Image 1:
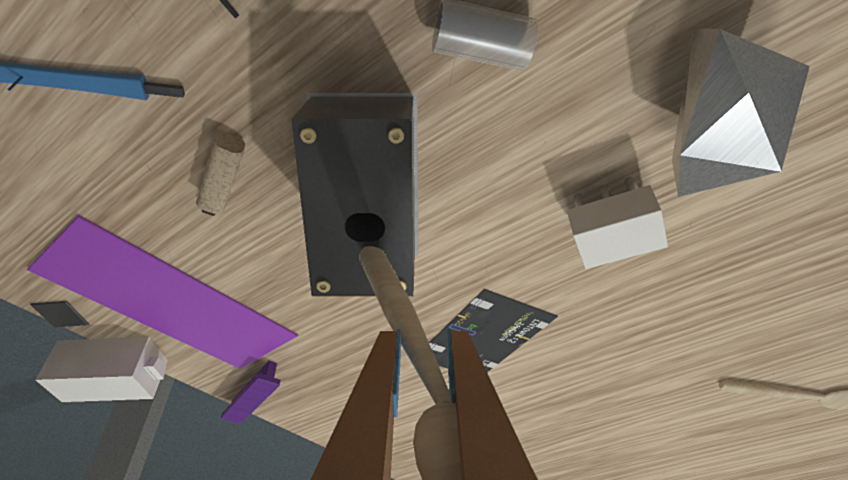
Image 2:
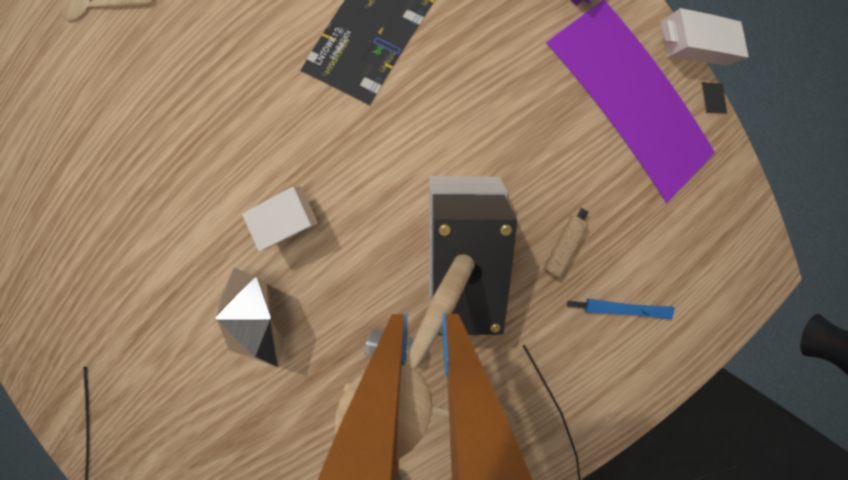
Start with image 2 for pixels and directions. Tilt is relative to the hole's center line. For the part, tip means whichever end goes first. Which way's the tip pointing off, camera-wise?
Away from the camera.
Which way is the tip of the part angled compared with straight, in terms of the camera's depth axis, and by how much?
Away from the camera, 5°
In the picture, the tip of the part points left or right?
right
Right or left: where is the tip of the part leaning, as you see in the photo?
right
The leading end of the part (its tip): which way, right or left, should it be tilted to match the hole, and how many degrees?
Left, 18°
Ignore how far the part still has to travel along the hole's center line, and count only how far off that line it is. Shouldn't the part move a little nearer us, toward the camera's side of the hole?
No
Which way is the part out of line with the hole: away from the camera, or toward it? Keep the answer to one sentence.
It is out of line toward the camera.
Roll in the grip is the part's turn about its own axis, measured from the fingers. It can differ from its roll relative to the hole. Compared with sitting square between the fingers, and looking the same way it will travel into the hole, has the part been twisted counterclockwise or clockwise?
clockwise
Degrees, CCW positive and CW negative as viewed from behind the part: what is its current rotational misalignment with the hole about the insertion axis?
-15°
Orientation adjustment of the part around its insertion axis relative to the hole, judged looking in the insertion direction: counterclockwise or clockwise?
counterclockwise
